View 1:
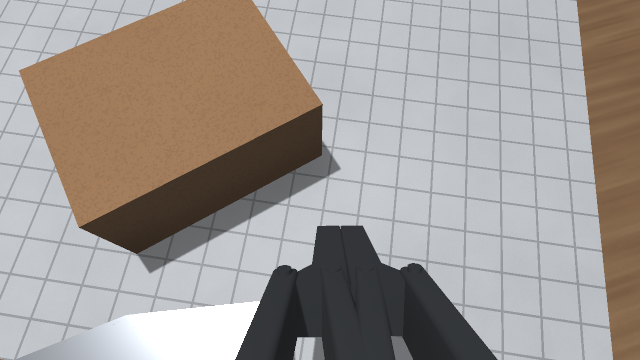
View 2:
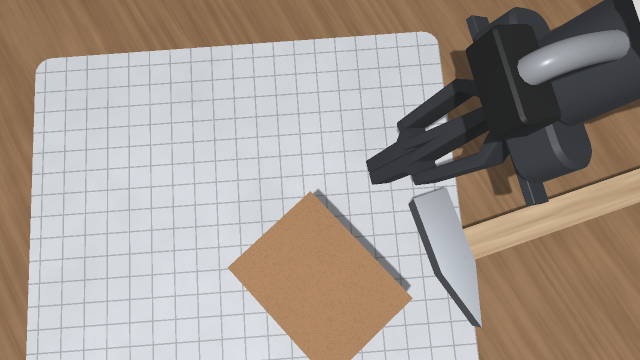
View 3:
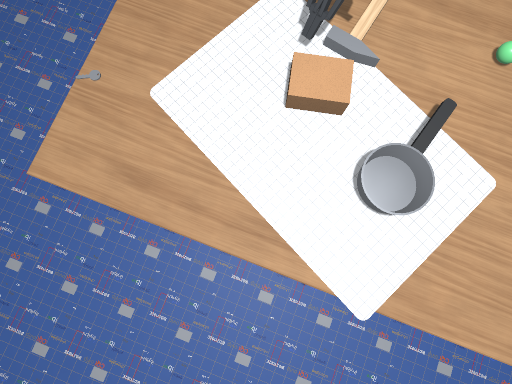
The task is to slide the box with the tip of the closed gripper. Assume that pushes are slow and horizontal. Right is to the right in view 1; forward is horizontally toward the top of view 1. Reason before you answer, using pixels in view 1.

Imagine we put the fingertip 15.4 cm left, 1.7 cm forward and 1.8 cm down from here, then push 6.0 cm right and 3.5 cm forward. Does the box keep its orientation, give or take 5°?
Center of mass: [186, 117]
Path: [21, 219] to [154, 154]
The line of the push goes through the center of mass.
That leaves almost no lever to turn it.
Answer: Yes.
